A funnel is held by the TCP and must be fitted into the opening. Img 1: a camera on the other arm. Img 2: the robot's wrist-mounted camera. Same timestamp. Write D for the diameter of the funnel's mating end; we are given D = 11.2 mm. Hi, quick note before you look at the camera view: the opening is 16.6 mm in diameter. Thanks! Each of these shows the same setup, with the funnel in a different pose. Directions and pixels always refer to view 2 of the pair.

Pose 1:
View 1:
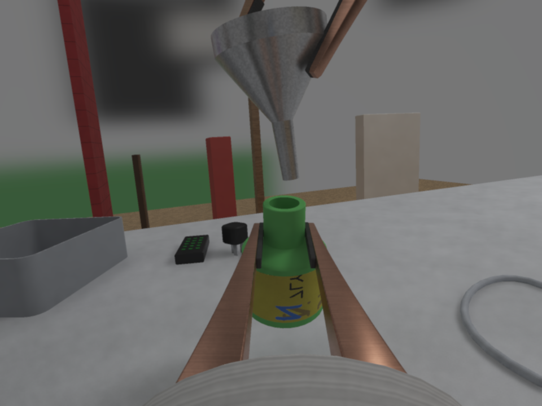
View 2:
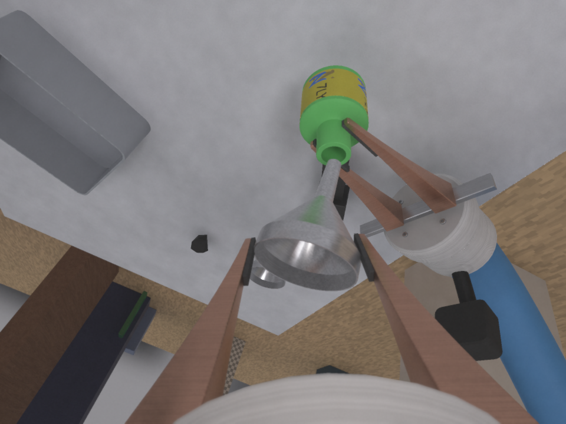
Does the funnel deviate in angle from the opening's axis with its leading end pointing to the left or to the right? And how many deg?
right, 12°
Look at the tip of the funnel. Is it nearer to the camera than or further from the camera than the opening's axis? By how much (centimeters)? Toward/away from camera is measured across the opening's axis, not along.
nearer, 0.5 cm
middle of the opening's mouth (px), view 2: x=333, y=155
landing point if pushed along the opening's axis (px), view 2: x=334, y=149
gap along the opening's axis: 1.3 cm

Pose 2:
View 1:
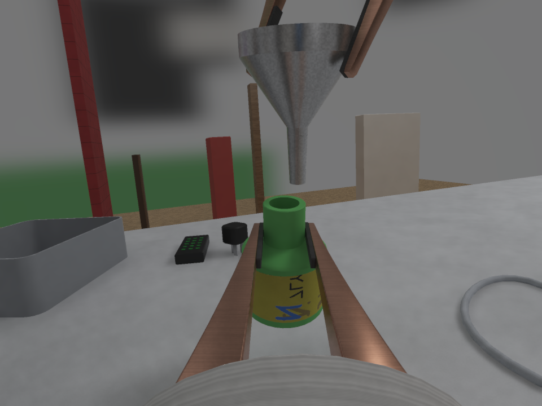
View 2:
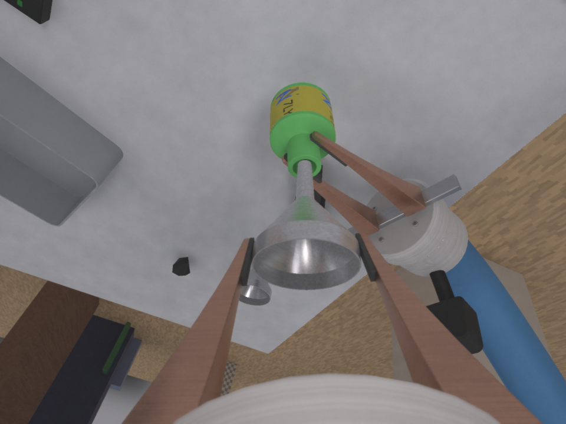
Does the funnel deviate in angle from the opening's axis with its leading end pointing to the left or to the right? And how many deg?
right, 2°
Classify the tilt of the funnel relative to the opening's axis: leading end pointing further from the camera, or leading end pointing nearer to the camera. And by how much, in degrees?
further, 1°
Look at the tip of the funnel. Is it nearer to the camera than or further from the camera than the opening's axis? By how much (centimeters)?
nearer, 1.1 cm
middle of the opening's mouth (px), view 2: x=304, y=167
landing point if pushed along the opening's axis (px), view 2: x=303, y=155
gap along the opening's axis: 0.9 cm

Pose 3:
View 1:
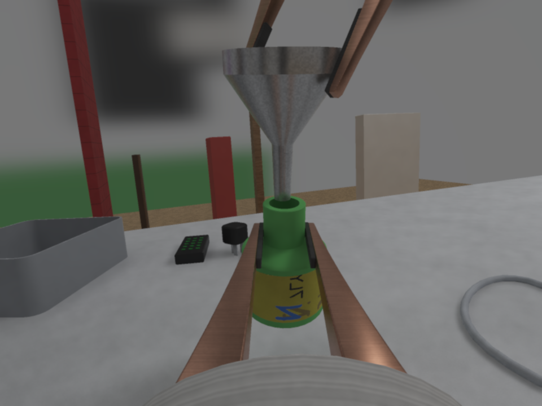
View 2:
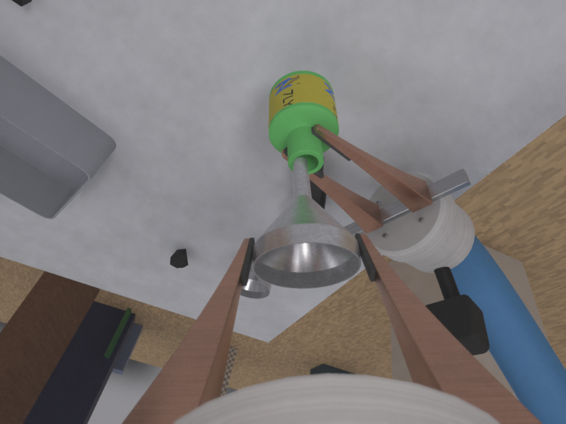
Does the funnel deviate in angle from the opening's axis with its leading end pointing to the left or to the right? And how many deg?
0°
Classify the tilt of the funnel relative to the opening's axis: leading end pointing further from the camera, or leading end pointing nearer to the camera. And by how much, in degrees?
0°
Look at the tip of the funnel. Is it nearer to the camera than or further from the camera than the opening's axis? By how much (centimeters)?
nearer, 0.3 cm
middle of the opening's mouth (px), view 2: x=305, y=163
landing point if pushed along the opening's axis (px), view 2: x=300, y=161
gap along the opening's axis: 0.1 cm
